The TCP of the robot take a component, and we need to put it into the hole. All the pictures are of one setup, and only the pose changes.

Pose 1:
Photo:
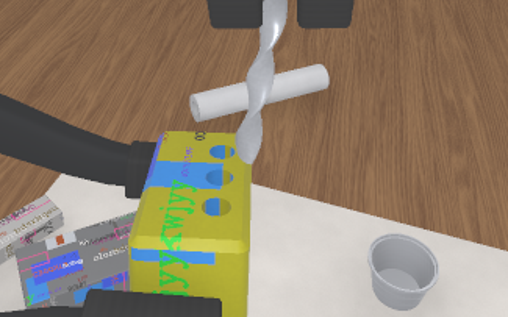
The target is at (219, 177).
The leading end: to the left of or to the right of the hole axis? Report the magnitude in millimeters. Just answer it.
5.1 mm right
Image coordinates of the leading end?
(244, 156)
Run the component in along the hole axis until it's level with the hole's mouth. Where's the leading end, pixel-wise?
(244, 170)

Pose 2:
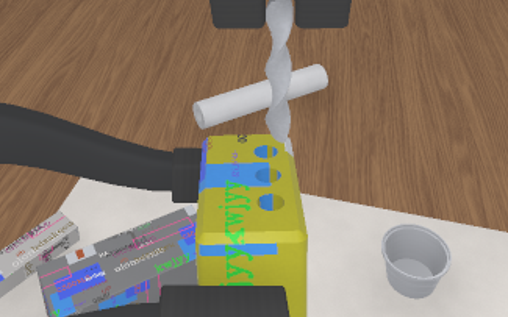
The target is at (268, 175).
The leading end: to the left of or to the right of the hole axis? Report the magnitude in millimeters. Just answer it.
2.2 mm right
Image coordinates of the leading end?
(277, 134)
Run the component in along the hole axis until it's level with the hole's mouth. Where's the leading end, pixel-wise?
(277, 169)

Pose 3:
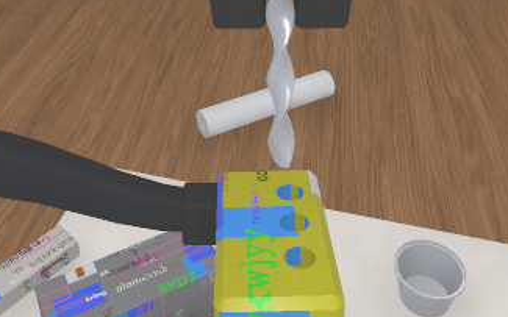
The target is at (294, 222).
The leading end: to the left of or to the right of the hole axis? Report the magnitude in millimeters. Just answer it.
2.5 mm left
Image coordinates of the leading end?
(281, 161)
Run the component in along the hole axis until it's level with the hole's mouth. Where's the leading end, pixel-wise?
(281, 190)

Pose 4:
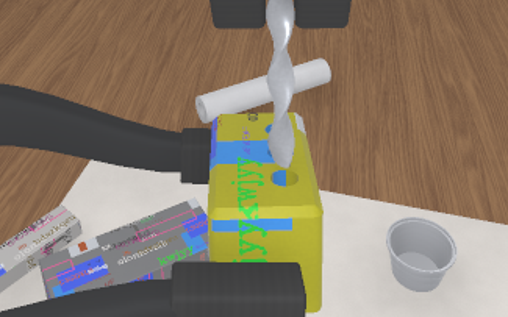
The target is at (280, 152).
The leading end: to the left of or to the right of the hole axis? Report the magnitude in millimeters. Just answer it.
0.1 mm right
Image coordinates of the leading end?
(281, 161)
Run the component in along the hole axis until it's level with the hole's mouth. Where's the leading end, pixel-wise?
(281, 166)
